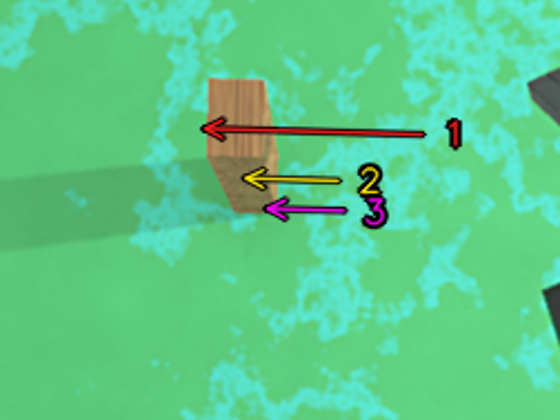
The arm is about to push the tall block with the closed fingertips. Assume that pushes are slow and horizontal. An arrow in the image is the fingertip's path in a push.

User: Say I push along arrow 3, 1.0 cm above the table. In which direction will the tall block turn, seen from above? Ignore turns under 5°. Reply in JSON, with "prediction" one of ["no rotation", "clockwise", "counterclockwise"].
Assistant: {"prediction": "clockwise"}
